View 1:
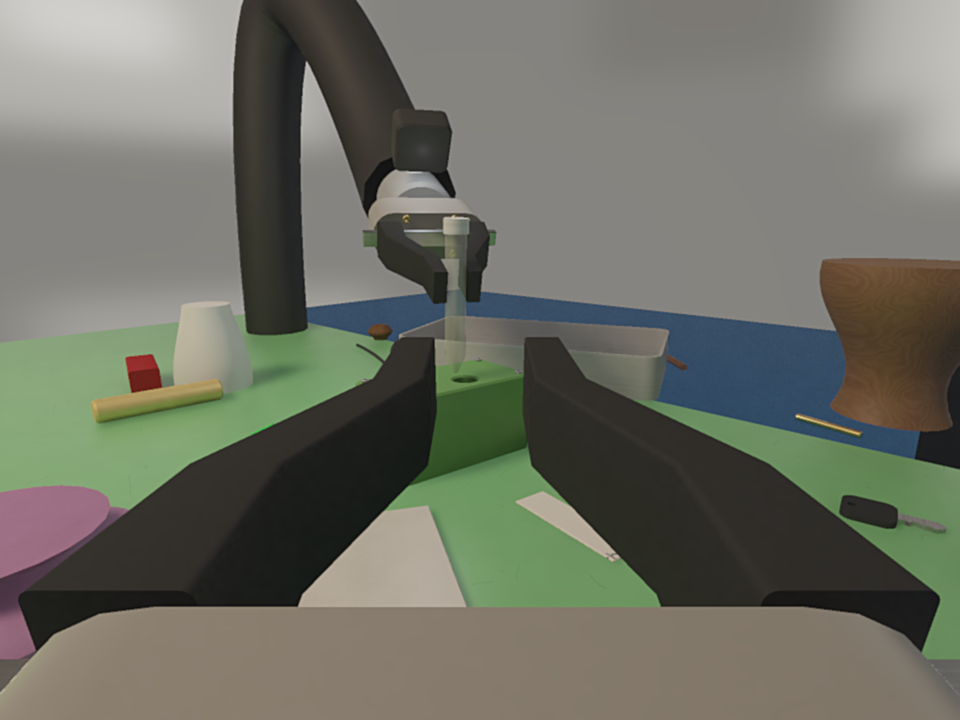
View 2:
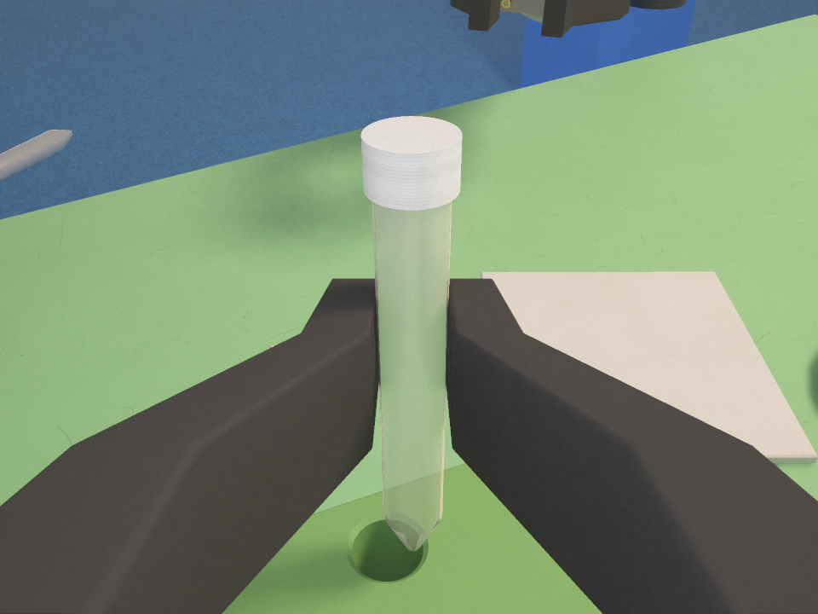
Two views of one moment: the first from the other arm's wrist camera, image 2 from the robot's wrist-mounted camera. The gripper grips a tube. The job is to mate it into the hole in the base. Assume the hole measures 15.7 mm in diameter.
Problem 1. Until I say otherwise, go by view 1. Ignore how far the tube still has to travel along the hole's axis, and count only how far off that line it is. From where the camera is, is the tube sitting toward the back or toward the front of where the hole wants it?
back
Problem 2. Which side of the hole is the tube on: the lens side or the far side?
the far side
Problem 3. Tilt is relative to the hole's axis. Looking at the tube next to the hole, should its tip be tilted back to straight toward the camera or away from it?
Its tip should be tilted back toward the camera.
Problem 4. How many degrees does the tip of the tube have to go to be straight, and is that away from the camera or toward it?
3.5°, toward the camera
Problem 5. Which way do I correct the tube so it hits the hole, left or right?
right
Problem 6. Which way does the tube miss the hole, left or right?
left
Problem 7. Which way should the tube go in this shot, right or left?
It should go right.
